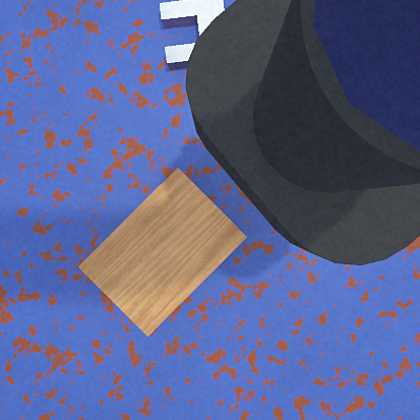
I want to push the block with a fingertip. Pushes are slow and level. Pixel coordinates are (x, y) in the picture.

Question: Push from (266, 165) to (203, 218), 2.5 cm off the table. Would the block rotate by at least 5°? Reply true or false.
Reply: false
